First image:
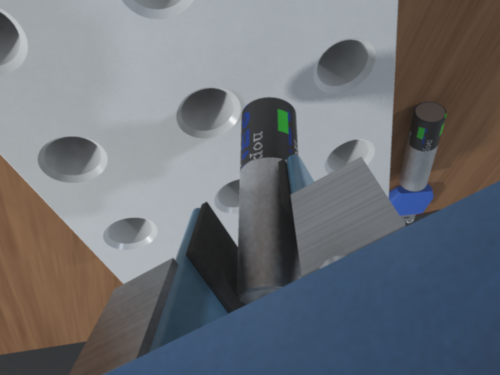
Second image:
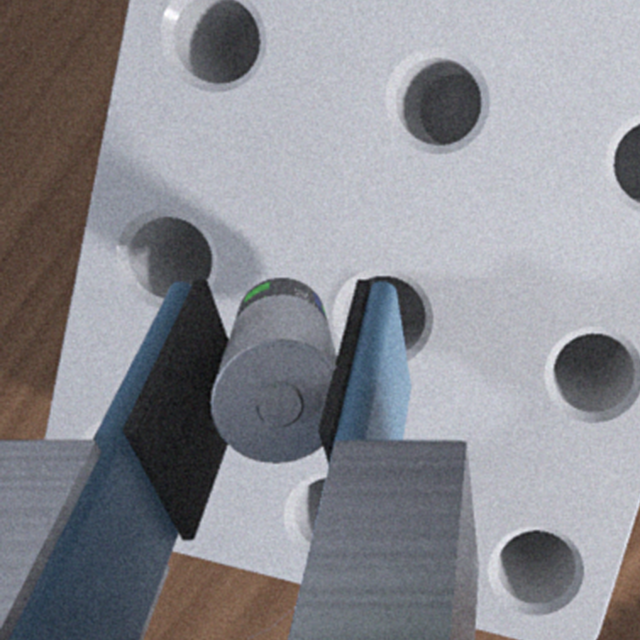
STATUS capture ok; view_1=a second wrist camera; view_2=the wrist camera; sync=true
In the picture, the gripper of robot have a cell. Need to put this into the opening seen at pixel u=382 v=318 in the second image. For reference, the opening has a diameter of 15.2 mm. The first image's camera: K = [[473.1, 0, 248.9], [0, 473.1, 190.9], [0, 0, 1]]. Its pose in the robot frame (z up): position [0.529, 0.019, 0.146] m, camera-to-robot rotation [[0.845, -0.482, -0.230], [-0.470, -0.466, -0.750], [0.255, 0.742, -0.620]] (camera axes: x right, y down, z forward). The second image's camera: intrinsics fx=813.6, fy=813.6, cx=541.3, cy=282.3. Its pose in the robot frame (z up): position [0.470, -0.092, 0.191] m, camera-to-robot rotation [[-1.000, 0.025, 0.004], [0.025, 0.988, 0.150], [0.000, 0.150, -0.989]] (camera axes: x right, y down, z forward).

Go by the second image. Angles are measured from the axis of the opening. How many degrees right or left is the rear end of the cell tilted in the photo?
17° right.
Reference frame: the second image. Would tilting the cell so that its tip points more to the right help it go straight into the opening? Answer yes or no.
yes
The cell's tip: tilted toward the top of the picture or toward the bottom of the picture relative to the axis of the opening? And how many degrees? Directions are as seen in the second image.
0 degrees
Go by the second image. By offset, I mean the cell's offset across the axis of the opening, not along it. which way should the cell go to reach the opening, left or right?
right
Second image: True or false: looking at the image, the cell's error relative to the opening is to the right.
False
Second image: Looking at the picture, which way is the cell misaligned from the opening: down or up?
Up
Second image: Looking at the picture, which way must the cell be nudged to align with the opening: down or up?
Down
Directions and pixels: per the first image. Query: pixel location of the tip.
[268, 115]
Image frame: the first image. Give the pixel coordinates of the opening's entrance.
[208, 113]
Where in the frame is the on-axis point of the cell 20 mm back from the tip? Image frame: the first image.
[269, 178]
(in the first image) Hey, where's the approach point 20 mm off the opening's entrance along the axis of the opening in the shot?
[224, 164]
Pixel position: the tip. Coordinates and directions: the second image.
[281, 318]
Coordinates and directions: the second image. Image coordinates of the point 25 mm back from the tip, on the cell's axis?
[281, 352]
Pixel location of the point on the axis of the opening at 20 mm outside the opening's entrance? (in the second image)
[358, 342]
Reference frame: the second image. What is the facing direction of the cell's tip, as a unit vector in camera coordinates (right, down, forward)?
[-0.30, -0.14, 0.94]
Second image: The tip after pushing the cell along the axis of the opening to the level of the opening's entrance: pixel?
[300, 307]
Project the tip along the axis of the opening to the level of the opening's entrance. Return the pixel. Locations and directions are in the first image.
[258, 90]
